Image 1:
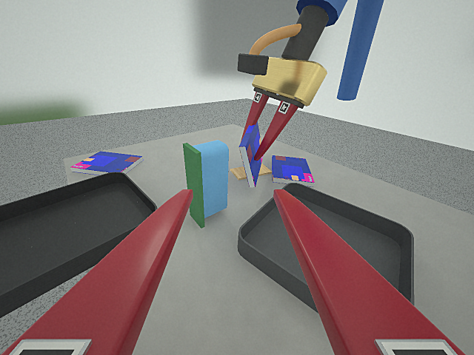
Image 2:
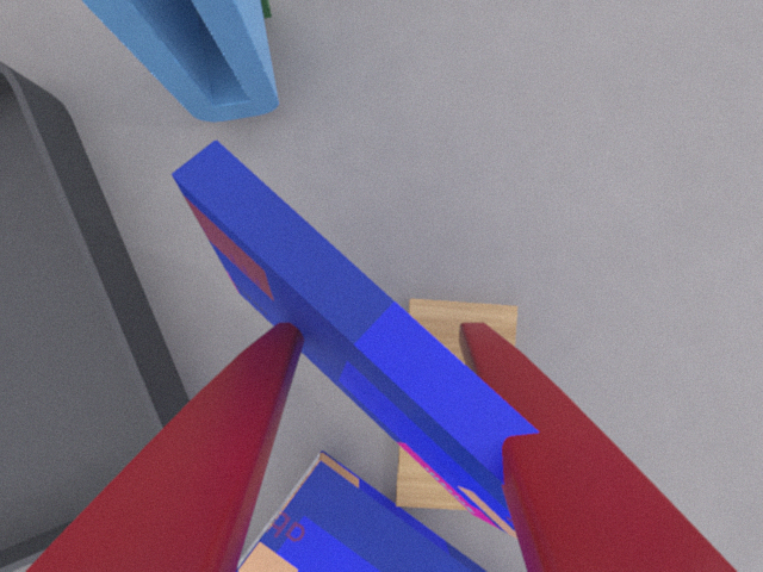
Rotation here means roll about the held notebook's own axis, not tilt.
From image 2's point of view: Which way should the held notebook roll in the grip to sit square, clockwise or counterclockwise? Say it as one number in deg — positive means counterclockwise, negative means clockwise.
11

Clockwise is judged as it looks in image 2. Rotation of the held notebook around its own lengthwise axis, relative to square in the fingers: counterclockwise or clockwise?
clockwise
